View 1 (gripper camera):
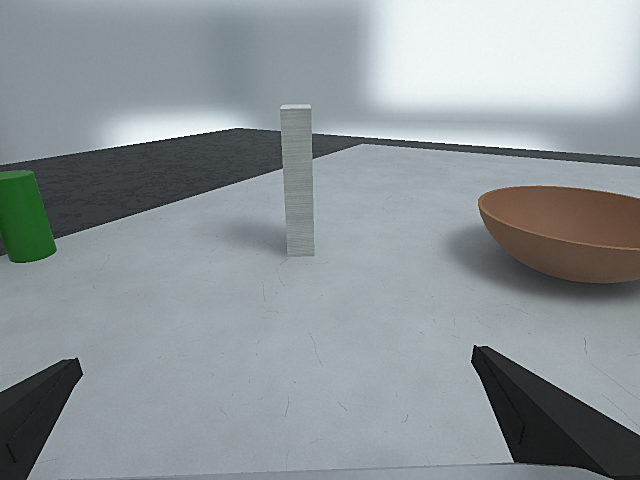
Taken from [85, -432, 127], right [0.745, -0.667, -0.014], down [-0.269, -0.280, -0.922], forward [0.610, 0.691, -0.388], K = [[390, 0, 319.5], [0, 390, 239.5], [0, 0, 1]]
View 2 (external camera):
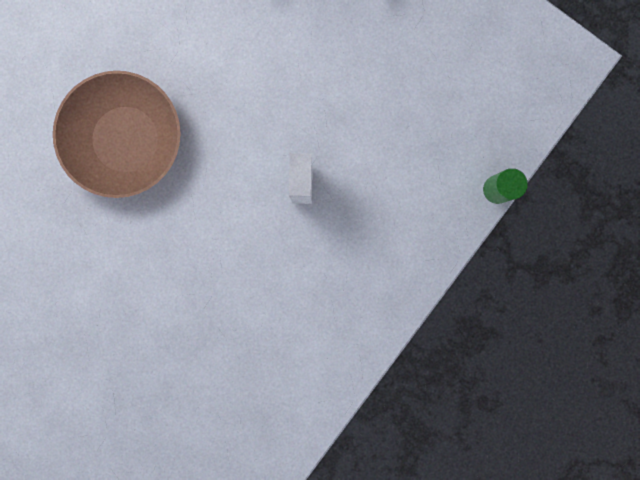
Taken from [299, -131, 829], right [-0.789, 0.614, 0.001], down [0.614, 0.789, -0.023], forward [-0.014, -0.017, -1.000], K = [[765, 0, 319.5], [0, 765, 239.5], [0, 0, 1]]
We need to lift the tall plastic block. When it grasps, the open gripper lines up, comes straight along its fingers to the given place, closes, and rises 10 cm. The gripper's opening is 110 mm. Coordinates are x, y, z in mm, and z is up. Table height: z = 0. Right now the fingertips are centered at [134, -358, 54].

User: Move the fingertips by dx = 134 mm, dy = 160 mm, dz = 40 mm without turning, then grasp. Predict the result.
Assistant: It's held firmly, and lifts cleanly.

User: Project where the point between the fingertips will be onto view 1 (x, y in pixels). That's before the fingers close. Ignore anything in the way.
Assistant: [293, 125]
